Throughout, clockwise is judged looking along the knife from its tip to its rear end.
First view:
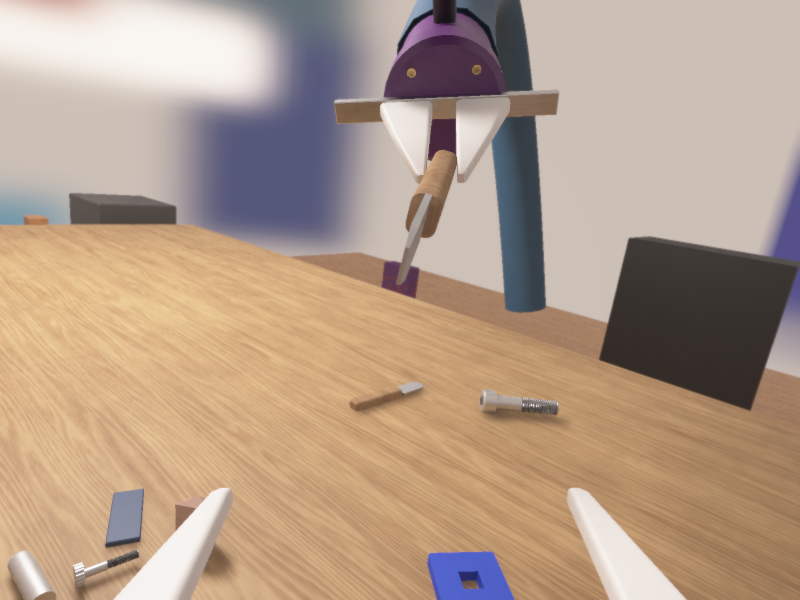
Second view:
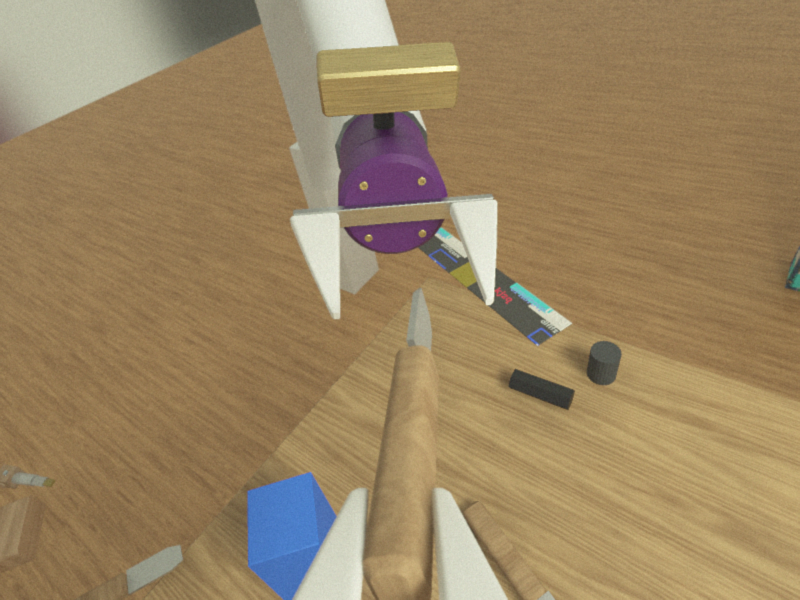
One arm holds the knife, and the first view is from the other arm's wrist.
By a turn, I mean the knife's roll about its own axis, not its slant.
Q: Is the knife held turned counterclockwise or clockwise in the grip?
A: Clockwise

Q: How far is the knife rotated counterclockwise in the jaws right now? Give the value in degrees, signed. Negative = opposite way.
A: -16

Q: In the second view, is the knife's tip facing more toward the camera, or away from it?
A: Away
